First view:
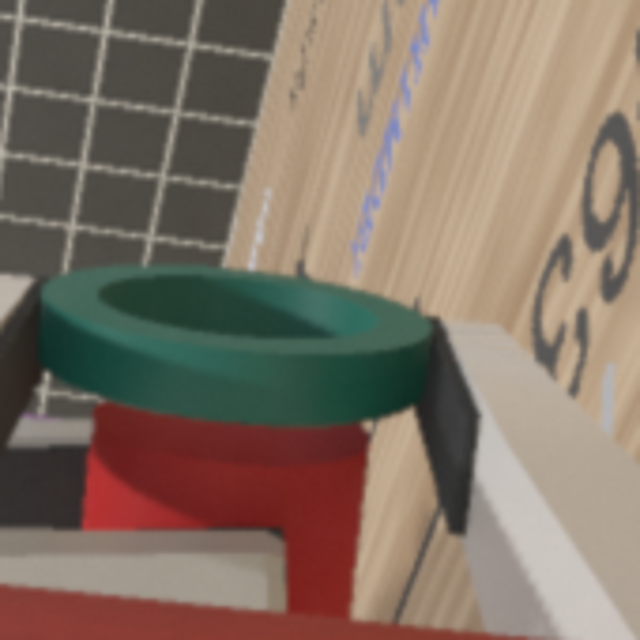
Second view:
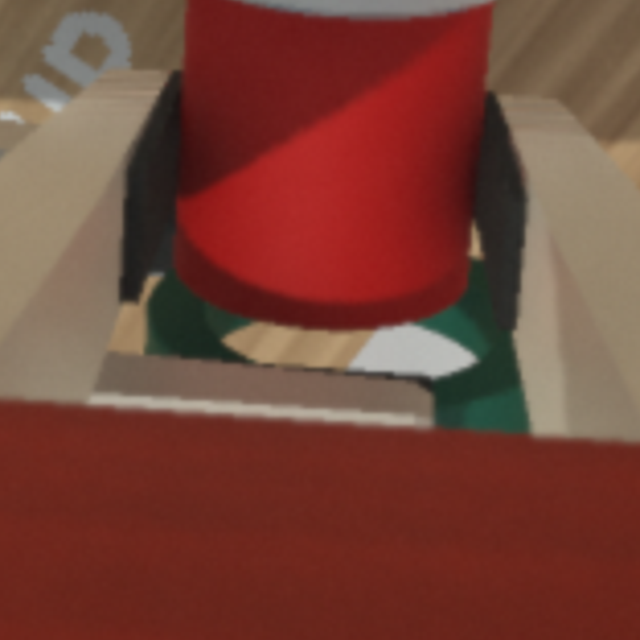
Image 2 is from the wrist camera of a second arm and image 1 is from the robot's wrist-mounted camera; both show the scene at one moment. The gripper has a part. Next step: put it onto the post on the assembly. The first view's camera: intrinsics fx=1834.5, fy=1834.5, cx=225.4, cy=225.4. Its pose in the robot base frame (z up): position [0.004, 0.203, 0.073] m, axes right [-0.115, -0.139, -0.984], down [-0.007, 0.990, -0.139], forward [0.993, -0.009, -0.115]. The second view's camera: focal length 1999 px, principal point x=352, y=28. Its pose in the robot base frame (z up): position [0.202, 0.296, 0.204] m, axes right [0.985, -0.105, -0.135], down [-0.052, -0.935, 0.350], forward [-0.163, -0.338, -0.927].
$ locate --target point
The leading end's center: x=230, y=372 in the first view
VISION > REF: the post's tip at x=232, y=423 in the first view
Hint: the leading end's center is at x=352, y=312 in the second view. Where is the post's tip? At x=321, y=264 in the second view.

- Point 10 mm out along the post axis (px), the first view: x=243, y=316
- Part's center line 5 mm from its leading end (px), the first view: x=235, y=319
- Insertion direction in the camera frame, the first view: [-0.10, 0.98, 0.16]
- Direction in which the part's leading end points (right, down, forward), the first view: [-0.10, 0.98, 0.16]
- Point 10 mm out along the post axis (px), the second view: x=314, y=369
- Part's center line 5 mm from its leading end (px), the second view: x=348, y=364
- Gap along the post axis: 4.0 mm
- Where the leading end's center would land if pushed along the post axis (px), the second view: x=355, y=270
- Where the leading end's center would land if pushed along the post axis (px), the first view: x=226, y=413

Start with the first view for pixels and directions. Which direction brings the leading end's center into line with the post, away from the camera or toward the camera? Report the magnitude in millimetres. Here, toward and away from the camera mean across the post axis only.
Toward, 3.0 mm

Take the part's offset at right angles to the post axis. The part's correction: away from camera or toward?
Toward the camera.
